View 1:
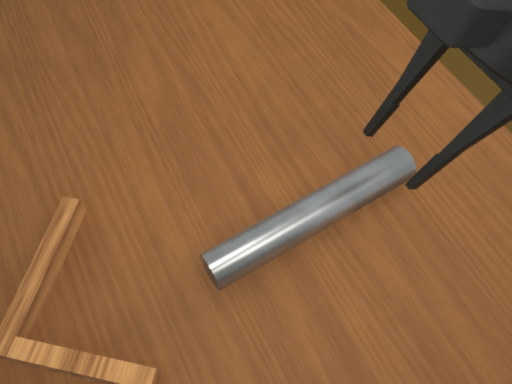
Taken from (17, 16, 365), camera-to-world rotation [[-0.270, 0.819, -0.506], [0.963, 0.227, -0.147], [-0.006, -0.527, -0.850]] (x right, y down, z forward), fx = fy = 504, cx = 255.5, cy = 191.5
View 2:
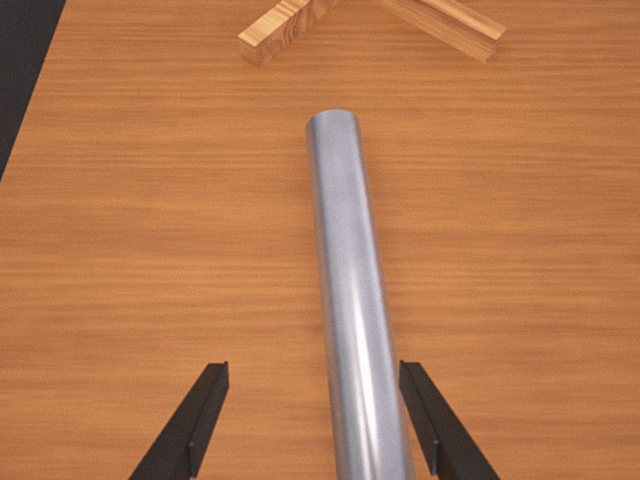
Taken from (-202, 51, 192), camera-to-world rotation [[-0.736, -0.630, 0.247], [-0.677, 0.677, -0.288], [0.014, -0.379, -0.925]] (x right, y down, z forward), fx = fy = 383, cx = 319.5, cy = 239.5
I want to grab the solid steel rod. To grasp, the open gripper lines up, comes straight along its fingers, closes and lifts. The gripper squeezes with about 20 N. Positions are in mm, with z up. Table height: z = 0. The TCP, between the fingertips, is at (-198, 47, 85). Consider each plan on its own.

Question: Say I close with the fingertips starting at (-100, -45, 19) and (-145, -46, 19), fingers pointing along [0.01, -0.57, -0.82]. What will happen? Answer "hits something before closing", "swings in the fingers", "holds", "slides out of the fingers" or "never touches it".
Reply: hits something before closing

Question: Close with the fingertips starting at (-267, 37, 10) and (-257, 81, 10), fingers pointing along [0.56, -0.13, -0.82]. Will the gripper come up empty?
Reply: Yes

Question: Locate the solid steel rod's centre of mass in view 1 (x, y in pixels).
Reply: (312, 213)
